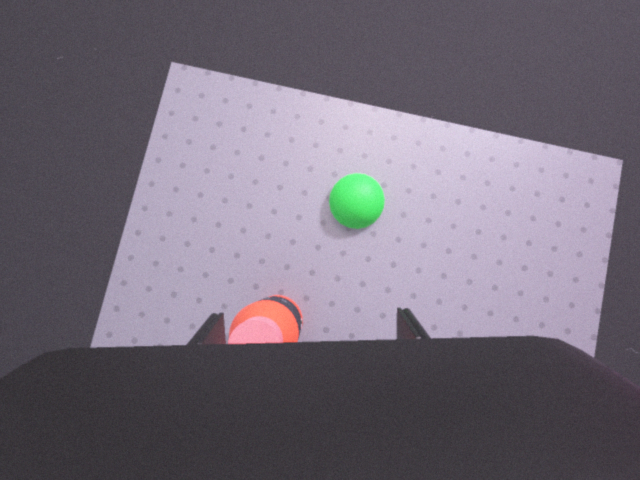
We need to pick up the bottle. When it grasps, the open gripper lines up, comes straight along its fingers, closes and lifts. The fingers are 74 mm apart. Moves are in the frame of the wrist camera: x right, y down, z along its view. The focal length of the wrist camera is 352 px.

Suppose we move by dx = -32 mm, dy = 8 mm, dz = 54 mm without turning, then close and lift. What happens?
It's held firmly, and lifts cleanly.

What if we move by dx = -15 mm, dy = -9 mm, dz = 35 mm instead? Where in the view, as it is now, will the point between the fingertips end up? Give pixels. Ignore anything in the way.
(284, 297)

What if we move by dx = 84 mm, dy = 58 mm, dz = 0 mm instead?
(504, 465)

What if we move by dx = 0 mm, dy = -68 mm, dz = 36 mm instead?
(312, 186)

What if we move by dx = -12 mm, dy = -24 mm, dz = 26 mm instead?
(289, 270)
